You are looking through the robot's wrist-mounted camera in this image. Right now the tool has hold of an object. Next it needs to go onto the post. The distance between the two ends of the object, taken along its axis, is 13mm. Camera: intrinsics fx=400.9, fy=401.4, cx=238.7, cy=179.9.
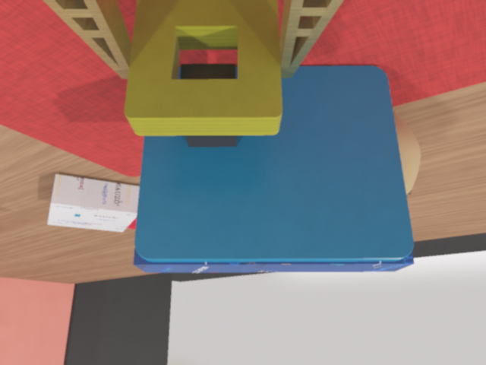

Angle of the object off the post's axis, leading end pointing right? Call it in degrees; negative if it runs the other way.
0

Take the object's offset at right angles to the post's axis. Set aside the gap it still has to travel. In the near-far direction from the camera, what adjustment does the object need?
Move it nearer the camera.

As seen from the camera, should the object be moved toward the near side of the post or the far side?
near

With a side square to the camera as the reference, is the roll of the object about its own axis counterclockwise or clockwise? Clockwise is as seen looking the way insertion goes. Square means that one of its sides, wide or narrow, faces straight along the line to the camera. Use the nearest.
Clockwise

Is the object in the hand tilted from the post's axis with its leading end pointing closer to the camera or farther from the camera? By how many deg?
0 degrees

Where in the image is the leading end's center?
(208, 74)

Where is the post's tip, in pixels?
(207, 86)

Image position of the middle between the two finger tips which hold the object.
(206, 68)

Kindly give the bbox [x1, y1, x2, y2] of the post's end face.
[178, 63, 235, 111]

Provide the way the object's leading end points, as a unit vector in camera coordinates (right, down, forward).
[0.01, 0.35, 0.93]

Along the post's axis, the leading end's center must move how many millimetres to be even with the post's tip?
3 mm

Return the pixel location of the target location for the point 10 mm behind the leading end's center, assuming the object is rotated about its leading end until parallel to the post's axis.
(206, 57)

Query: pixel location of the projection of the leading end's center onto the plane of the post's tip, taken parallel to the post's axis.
(208, 78)
